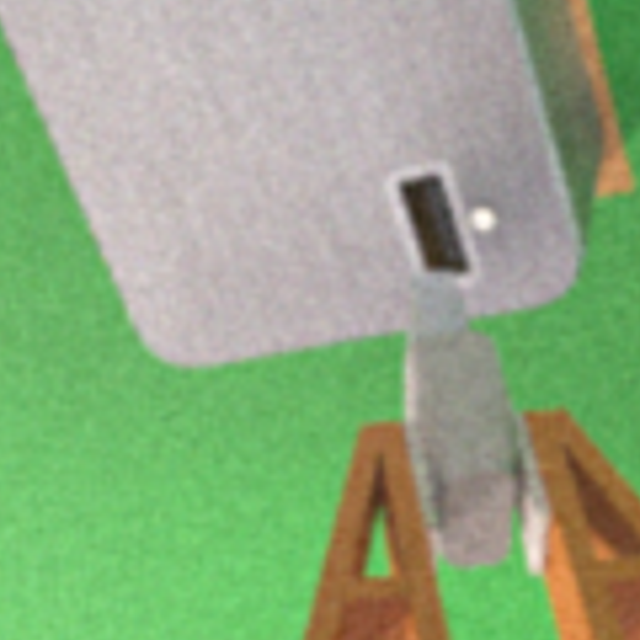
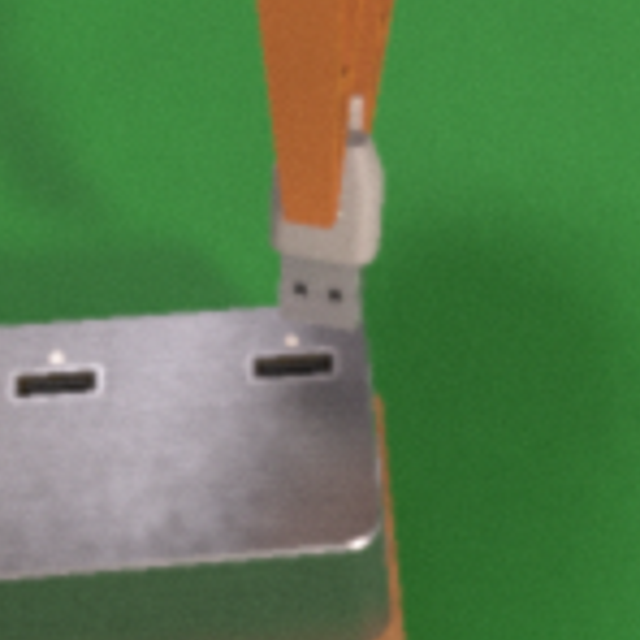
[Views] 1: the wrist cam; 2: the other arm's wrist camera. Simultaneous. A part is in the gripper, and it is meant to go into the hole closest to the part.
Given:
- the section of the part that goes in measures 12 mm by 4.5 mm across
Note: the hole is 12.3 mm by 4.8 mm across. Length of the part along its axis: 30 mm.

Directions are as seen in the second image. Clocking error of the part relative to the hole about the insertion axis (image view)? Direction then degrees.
CW 18 deg
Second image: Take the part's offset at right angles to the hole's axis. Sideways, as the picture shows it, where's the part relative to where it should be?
Too far right
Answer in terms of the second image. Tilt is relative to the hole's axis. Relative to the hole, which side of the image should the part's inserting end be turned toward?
Right
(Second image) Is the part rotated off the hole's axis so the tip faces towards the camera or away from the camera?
Towards
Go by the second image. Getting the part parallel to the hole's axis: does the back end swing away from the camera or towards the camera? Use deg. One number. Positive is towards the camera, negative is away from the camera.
15
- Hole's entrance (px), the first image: [434, 227]
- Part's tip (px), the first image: [431, 321]
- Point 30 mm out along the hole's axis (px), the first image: [384, 398]
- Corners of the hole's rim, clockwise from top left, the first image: [394, 180], [440, 171], [472, 273], [428, 282]
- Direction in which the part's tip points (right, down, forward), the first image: [-0.04, -0.69, 0.73]
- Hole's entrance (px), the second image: [292, 365]
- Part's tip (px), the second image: [320, 319]
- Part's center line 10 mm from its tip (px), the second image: [323, 260]
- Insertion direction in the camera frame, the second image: [-0.02, 0.66, 0.75]
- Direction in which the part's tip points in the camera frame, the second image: [-0.11, 0.84, 0.54]
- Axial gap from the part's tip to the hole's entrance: 9.9 mm
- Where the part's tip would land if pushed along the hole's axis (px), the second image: [325, 364]
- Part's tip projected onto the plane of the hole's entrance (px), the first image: [445, 268]
